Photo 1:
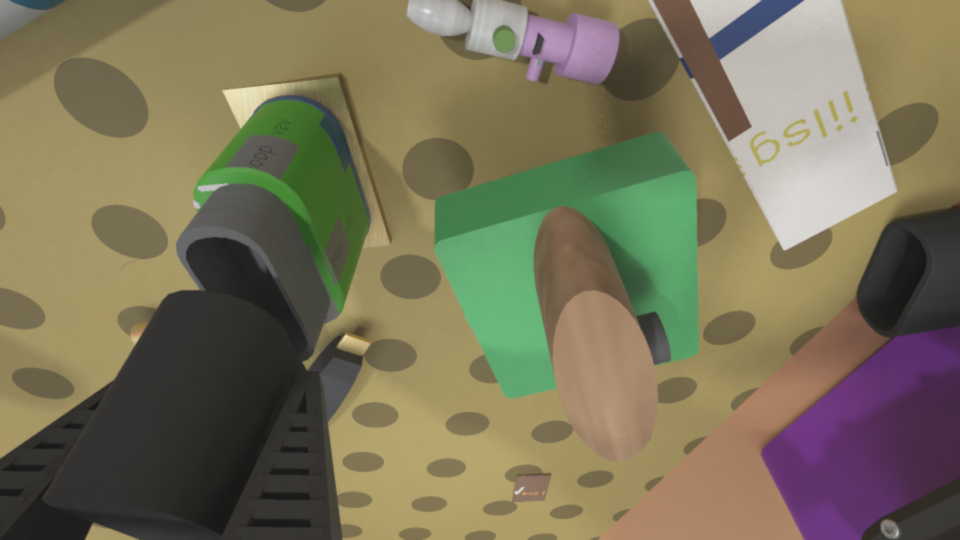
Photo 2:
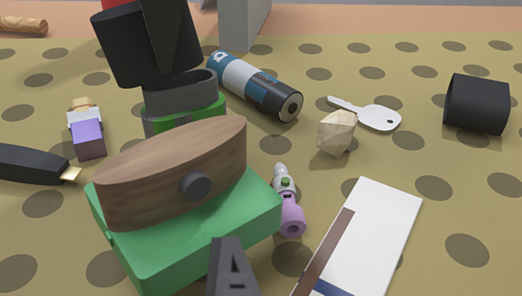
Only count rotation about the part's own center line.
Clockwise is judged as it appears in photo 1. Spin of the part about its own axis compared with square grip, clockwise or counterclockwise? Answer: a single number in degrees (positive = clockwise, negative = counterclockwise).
-1

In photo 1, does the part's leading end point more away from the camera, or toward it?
Away
